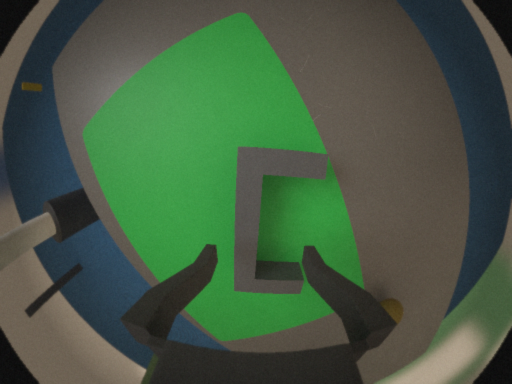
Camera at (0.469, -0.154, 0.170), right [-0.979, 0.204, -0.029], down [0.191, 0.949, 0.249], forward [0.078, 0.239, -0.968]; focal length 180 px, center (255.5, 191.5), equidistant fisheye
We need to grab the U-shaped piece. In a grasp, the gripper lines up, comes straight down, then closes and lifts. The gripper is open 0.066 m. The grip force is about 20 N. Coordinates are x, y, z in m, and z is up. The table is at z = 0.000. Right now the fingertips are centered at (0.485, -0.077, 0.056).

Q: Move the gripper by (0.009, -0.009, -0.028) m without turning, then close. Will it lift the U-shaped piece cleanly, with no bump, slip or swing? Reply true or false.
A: true
